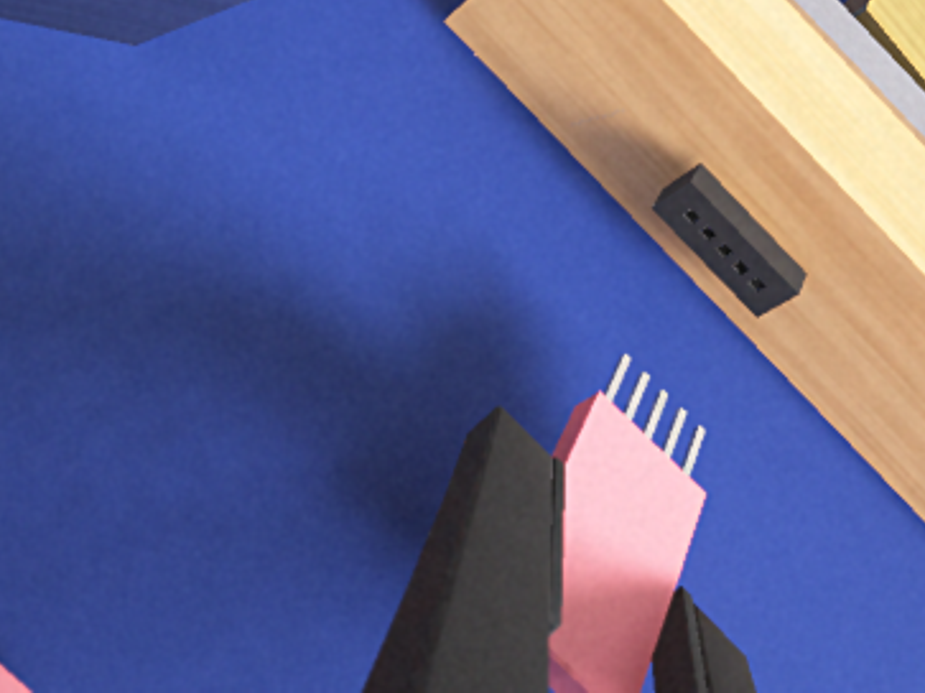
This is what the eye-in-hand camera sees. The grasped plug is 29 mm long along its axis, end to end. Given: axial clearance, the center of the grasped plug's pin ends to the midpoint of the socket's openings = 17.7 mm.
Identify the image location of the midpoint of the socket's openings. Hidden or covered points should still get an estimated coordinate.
(724, 250)
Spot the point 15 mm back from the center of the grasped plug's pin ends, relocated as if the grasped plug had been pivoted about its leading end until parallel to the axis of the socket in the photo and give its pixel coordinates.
(602, 519)
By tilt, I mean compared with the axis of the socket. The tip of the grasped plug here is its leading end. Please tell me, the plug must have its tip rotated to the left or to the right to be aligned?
To the right.
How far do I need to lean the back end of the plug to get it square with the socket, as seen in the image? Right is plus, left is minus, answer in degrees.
-3°
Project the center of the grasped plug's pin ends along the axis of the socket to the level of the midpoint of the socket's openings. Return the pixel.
(719, 275)
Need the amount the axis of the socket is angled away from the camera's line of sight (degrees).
43°
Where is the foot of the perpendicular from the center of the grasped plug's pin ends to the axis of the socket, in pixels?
(667, 367)
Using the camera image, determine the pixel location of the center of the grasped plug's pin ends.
(662, 393)
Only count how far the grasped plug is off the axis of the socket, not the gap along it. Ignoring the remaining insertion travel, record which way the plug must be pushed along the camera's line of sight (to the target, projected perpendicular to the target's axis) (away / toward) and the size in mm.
Toward, 3 mm
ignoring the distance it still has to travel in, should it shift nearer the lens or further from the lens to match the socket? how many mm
nearer the lens, 3 mm
